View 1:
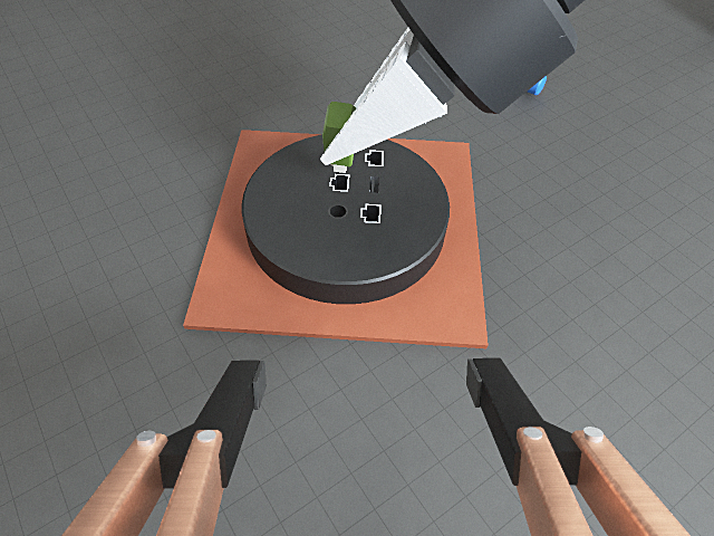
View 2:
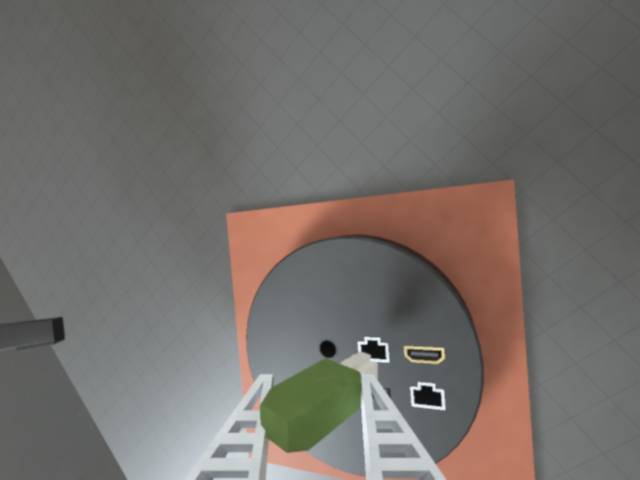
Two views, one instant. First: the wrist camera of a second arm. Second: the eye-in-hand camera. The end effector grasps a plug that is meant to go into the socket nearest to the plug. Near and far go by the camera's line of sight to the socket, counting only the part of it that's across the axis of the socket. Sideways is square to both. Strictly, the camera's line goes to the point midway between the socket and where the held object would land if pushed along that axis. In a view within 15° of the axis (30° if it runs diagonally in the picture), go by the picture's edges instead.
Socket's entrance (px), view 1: [341, 182]
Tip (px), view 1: [341, 162]
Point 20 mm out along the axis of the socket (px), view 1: [341, 155]
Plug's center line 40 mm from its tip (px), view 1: [339, 124]
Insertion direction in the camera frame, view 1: [-0.02, 0.60, 0.80]
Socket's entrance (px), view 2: [373, 351]
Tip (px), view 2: [365, 366]
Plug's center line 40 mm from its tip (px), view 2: [293, 414]
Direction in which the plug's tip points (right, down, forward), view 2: [0.68, -0.09, 0.73]
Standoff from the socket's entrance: 14.8 mm
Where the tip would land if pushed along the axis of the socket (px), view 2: [373, 352]
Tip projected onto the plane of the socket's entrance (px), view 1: [341, 182]
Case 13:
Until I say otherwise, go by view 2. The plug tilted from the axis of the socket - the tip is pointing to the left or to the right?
Right
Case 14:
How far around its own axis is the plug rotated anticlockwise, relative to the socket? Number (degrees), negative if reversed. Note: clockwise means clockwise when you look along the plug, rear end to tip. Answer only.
-5
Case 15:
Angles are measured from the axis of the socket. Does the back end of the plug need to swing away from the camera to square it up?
No
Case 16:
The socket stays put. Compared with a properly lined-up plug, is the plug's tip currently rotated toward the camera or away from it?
The tip is rotated 12° toward the camera.
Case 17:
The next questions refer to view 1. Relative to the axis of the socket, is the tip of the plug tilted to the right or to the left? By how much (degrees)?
Right, 1°
